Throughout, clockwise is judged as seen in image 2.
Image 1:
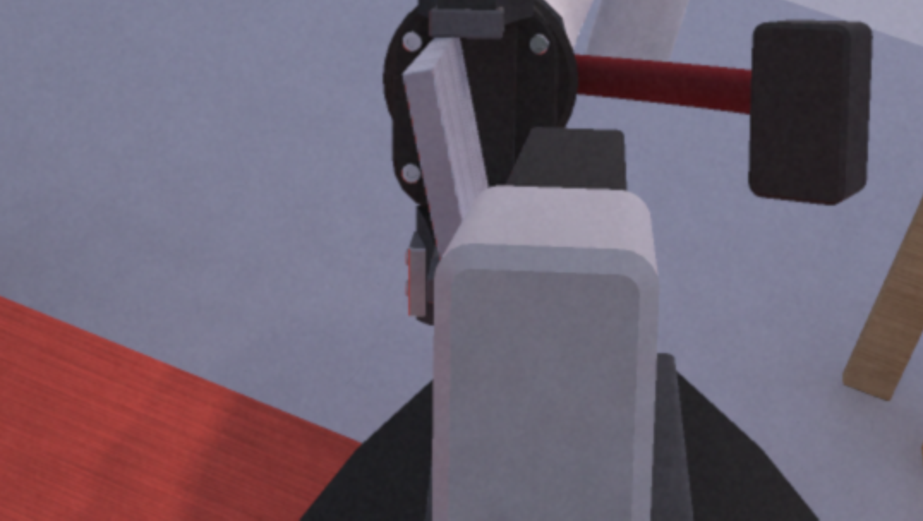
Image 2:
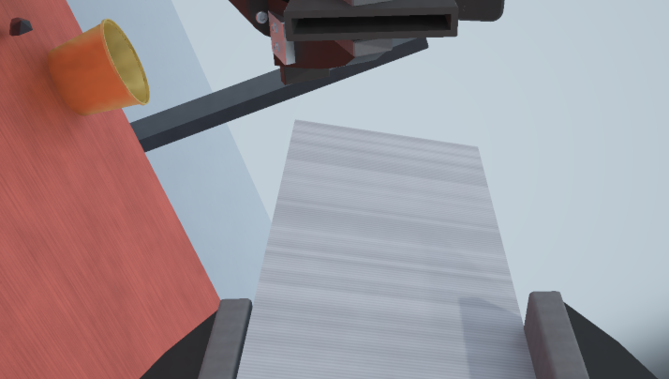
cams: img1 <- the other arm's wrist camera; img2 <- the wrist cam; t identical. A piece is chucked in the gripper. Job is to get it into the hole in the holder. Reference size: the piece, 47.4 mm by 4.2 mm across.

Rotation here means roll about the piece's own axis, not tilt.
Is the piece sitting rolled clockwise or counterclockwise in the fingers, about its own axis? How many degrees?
clockwise, 12°

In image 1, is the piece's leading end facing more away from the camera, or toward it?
toward

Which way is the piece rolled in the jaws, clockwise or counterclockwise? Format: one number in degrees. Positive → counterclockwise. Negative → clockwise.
-12
